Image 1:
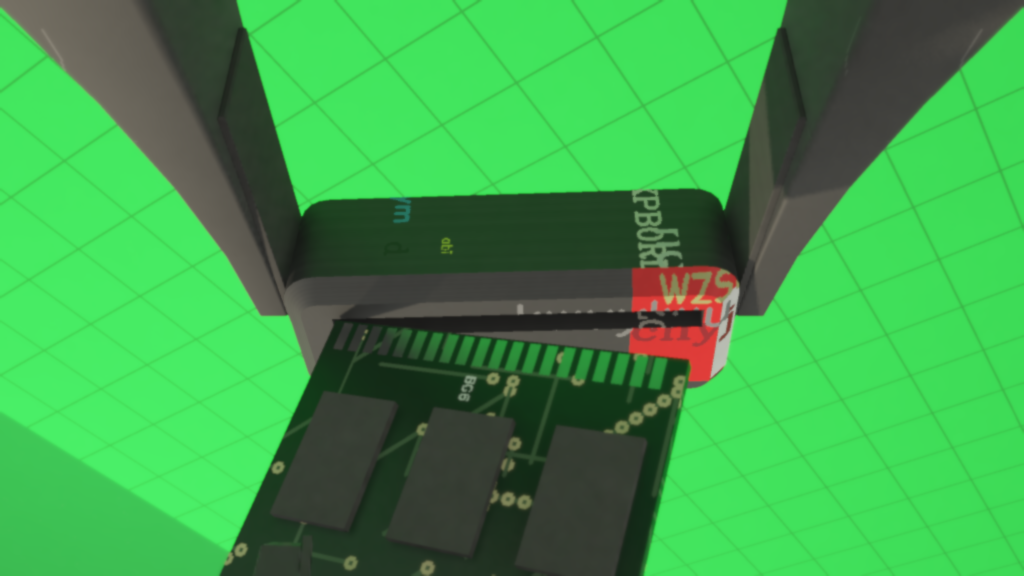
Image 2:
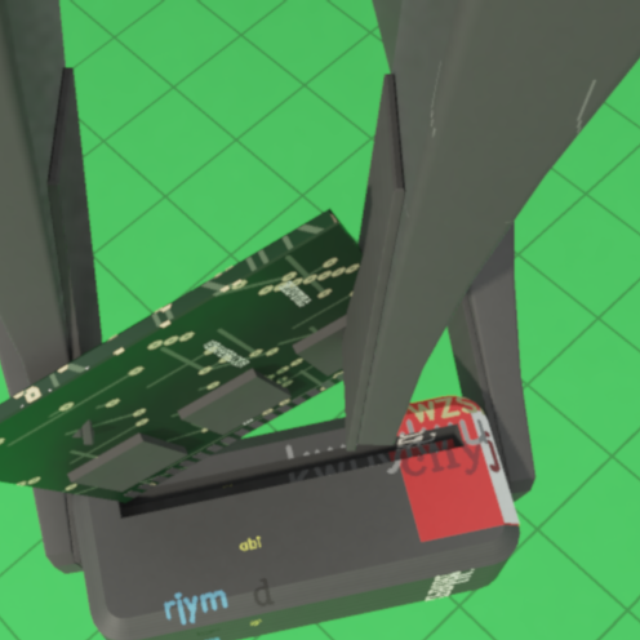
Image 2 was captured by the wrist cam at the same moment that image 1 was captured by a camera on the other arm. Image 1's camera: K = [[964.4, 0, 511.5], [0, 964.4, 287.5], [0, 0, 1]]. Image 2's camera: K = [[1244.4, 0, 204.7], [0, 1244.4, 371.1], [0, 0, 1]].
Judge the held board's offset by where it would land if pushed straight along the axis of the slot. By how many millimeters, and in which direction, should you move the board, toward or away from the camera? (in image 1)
5.2 mm away from the camera
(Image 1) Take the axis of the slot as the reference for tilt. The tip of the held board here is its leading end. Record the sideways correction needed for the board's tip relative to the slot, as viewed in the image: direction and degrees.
Left, 16.3°
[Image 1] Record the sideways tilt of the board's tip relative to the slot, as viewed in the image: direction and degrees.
Right, 16.3°
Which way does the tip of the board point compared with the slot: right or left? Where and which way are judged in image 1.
Right
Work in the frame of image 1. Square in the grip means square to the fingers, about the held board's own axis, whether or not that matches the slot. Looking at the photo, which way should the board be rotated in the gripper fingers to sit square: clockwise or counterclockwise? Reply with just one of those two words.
clockwise
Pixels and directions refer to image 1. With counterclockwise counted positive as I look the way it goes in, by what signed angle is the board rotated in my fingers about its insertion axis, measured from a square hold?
28.2°
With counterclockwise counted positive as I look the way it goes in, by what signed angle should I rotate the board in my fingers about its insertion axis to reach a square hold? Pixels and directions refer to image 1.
-28.2°
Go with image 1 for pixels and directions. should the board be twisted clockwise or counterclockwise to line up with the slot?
clockwise
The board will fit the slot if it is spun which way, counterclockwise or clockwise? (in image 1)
clockwise
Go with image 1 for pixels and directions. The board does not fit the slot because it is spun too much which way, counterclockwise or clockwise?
counterclockwise
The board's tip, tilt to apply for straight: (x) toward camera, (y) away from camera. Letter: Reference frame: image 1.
y
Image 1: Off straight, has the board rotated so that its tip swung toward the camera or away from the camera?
Toward the camera
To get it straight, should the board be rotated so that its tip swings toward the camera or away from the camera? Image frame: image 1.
Away from the camera
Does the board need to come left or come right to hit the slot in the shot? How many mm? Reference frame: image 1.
Right, 1.9 mm
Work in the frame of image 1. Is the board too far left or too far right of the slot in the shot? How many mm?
Left, 1.9 mm
